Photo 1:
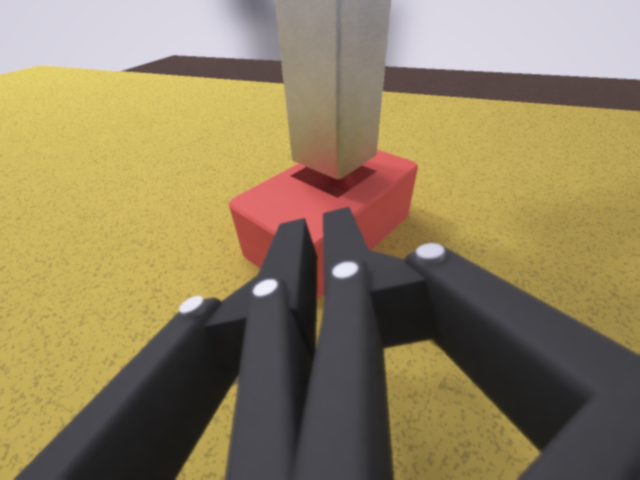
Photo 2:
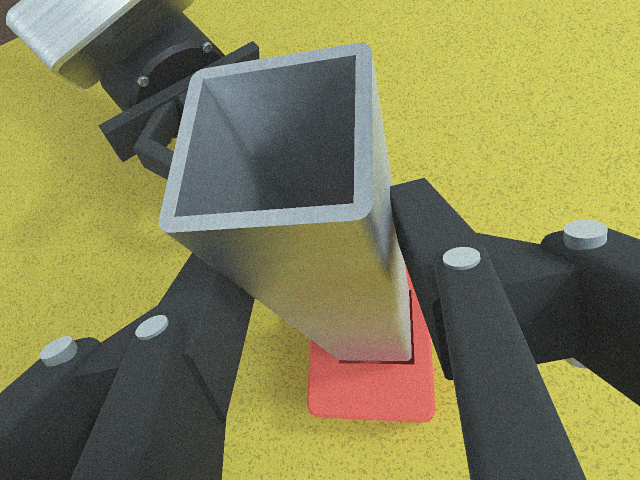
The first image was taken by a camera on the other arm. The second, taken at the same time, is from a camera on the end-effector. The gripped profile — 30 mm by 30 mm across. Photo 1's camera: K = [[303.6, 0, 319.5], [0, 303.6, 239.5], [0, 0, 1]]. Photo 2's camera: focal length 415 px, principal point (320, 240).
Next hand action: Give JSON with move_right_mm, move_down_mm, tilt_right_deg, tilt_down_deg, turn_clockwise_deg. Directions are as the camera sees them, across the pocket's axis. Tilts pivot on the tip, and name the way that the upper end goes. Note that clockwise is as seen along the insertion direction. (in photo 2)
{"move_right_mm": 0.3, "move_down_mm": -0.4, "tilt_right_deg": 0, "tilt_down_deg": 0, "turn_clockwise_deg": 0}
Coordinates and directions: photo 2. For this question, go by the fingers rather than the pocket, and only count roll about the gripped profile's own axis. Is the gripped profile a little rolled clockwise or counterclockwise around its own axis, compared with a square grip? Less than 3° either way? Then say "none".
clockwise
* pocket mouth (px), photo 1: (333, 173)
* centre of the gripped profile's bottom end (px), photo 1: (334, 157)
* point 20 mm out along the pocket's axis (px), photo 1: (333, 133)
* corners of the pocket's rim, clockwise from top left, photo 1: (289, 175), (330, 153), (377, 170), (337, 198)
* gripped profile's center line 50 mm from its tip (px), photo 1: (333, 30)
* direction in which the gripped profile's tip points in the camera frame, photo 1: [0.04, 0.75, 0.67]
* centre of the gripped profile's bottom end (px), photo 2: (372, 322)
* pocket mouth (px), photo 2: (375, 326)
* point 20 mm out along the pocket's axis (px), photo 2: (369, 314)
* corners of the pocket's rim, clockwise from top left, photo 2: (340, 291), (411, 289), (414, 364), (338, 363)
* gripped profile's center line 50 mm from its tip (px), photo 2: (351, 284)
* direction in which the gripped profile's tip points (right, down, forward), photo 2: [0.24, 0.40, 0.89]
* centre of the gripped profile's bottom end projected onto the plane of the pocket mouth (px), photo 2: (374, 326)
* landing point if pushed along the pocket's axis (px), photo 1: (334, 173)
